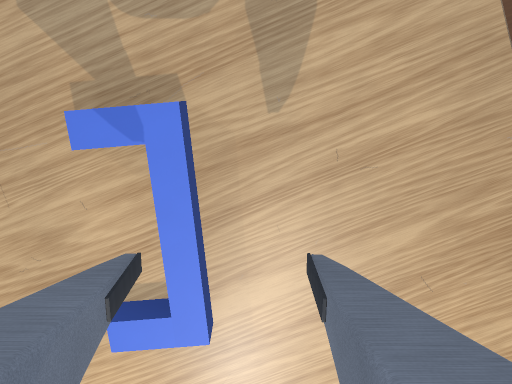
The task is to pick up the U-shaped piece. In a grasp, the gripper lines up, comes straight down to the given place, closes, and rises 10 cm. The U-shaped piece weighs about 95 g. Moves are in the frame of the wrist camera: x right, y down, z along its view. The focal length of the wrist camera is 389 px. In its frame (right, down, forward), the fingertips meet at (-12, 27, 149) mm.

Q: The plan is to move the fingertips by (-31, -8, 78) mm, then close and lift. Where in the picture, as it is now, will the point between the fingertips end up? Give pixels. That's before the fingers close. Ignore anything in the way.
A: (181, 225)

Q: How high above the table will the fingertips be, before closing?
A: 13 mm

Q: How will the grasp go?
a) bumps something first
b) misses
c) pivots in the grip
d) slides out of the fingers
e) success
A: e
